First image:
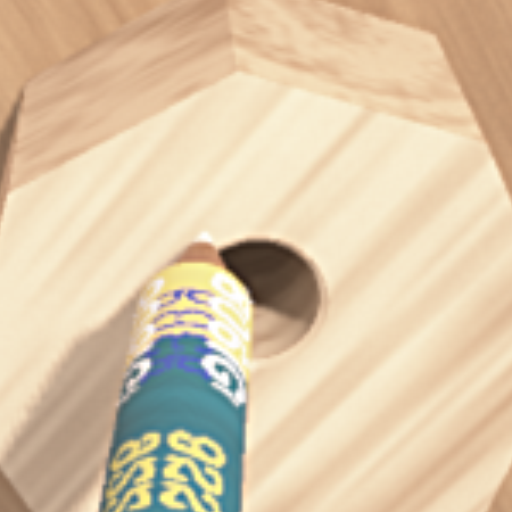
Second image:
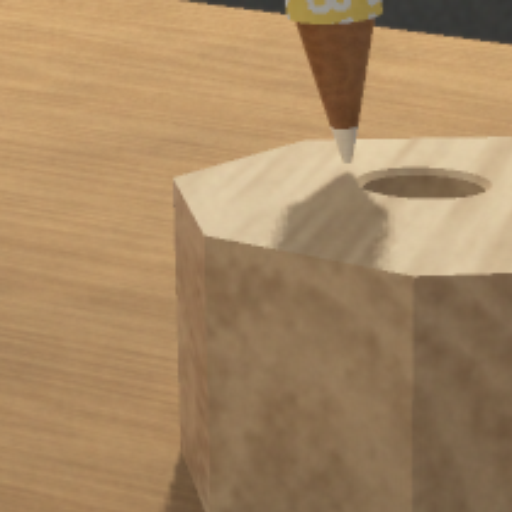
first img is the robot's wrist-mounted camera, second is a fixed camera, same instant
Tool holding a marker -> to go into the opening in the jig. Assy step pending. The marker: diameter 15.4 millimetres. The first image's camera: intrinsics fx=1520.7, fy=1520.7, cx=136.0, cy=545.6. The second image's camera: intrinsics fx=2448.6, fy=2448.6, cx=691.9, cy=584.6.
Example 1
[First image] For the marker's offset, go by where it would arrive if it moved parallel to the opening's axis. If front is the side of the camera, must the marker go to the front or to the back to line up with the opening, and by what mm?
To the back, 13 mm.
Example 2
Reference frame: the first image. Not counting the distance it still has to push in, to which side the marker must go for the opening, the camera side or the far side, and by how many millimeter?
To the far side, 13 mm.
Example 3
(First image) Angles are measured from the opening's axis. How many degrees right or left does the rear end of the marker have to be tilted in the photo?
5° right.
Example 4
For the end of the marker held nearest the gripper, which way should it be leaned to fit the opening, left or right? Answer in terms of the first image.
right
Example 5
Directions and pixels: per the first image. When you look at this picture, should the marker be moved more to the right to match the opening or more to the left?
right
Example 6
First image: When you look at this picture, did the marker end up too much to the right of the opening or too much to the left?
left
